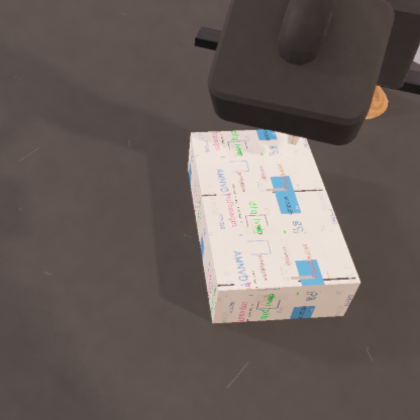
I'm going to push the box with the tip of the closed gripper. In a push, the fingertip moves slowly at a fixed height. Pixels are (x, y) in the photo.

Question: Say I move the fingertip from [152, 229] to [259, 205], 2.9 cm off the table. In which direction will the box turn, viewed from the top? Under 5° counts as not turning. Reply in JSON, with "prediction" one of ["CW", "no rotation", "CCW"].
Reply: {"prediction": "no rotation"}
